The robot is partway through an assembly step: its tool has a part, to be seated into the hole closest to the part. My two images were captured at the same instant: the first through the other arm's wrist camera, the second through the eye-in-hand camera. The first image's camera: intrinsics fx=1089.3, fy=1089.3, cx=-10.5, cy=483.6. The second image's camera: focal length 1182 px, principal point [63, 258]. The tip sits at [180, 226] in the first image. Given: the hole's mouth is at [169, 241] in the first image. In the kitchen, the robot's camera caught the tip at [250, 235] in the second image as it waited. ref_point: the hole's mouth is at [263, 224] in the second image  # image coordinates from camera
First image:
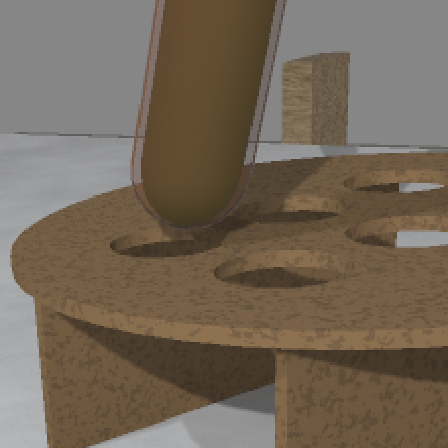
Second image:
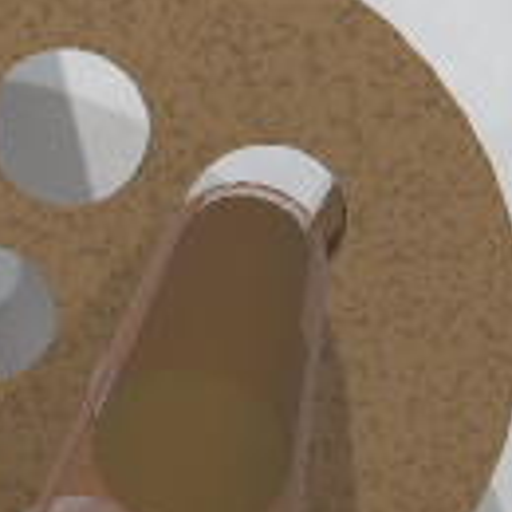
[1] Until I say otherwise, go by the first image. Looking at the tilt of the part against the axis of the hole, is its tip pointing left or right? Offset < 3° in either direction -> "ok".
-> left
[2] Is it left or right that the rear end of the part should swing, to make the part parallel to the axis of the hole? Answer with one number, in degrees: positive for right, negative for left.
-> -12
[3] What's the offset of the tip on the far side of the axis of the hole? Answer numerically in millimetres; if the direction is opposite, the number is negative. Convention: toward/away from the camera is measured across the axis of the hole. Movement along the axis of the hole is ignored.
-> -0.3
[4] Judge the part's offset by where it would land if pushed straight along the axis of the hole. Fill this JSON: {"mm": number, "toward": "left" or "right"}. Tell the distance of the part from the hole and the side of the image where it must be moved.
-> {"mm": 2.6, "toward": "left"}
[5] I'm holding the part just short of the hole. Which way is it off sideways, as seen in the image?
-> Right.
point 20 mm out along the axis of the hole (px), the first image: [166, 151]
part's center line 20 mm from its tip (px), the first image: [196, 136]
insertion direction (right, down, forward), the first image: [0.11, 0.90, 0.43]
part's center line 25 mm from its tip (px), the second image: [232, 298]
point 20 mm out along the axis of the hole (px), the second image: [276, 264]
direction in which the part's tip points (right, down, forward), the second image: [0.25, -0.39, 0.89]
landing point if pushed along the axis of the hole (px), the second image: [249, 229]
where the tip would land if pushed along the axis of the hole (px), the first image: [181, 240]
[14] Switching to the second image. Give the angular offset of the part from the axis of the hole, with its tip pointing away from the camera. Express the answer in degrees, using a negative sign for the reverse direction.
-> -1
